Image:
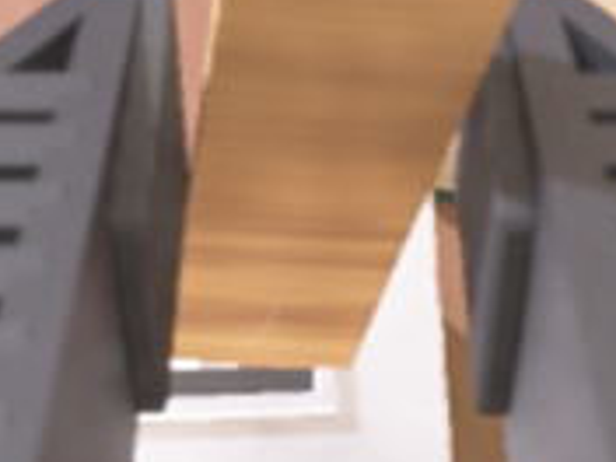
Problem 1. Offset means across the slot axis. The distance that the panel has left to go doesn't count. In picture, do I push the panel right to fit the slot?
No
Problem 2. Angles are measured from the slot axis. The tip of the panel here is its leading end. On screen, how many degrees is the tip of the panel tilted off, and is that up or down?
7°, down
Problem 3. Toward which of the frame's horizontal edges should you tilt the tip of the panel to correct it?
Toward the top edge
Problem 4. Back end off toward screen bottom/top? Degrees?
Toward screen top, 7°
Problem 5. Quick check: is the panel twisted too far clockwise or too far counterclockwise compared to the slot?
clockwise
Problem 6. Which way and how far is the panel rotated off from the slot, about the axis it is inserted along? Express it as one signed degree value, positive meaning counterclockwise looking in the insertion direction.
-2°
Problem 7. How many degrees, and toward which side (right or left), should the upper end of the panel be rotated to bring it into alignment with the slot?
9° to the left
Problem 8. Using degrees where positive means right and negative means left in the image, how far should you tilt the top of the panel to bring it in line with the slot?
-9°
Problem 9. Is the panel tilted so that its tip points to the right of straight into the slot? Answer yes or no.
no
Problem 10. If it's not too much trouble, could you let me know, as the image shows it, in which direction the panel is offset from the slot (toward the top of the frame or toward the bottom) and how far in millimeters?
Toward the bottom of the frame, 1 mm
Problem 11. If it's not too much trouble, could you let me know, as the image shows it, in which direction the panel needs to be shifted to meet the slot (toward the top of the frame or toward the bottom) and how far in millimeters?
Toward the top of the frame, 1 mm
